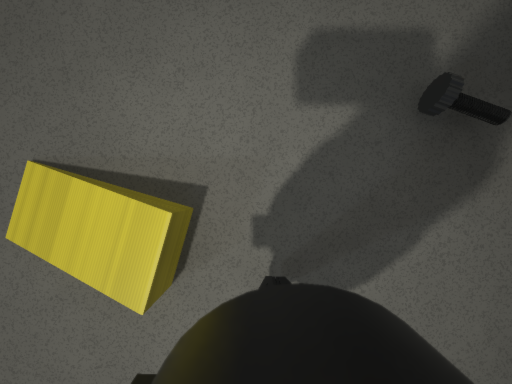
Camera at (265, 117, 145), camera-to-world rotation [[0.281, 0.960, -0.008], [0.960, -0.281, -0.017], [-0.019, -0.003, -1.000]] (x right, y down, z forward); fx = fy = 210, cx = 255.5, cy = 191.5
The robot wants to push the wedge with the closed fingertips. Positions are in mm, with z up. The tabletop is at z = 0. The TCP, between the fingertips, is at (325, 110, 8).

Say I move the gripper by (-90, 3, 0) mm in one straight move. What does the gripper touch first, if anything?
Nothing
